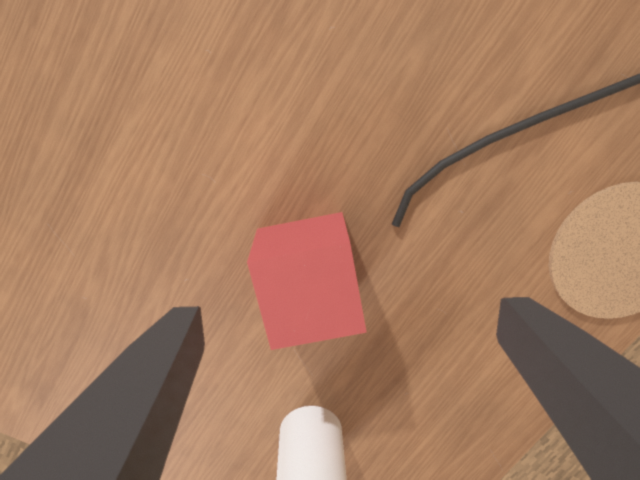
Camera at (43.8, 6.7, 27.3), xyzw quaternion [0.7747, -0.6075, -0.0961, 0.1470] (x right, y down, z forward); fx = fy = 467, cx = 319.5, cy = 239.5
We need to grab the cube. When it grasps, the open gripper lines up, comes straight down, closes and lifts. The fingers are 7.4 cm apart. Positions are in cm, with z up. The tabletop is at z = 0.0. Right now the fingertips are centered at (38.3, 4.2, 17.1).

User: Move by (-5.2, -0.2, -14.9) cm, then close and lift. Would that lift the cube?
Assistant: Yes.

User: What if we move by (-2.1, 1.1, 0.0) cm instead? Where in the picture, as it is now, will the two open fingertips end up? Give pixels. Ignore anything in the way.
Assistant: (148, 385) and (430, 376)

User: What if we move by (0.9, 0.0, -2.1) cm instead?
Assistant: (223, 258) and (481, 252)

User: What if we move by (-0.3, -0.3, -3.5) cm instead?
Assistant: (233, 279) and (462, 273)

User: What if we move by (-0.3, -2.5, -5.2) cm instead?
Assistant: (299, 271) and (502, 265)

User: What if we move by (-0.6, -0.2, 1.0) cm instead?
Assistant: (197, 369) and (511, 359)
